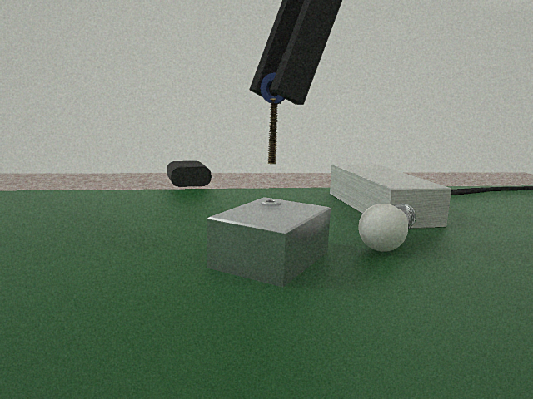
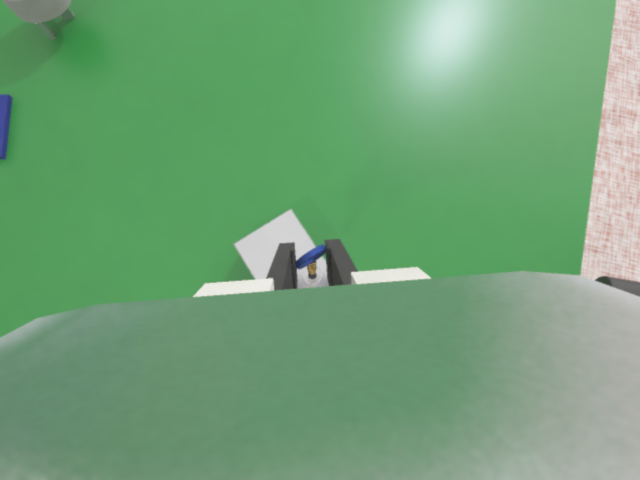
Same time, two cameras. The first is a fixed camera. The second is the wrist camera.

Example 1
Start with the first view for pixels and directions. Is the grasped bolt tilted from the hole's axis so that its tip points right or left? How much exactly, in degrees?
0°
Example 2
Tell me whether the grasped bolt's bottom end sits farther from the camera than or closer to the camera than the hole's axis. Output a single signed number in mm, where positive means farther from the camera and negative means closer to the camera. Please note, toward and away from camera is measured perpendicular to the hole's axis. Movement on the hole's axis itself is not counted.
0.0
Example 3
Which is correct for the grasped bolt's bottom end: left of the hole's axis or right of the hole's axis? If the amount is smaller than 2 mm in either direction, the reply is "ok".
ok
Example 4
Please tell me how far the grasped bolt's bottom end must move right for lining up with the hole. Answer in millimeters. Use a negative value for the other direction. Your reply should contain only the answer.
0.0
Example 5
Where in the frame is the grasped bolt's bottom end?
(271, 163)
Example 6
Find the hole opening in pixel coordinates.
(270, 201)
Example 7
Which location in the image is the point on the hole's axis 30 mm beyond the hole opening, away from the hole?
(272, 147)
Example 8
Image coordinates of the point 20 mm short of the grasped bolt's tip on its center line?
(273, 126)
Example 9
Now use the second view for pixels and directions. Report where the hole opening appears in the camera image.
(312, 275)
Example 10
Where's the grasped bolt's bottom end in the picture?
(311, 270)
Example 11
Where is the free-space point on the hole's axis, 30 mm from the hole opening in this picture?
(311, 267)
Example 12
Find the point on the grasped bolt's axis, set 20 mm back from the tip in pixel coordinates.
(311, 264)
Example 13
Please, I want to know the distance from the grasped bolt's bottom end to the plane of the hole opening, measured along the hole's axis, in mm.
21.1
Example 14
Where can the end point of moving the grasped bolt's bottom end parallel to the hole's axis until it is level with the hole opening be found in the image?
(312, 275)
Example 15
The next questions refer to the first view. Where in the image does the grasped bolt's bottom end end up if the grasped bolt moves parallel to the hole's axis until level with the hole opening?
(270, 201)
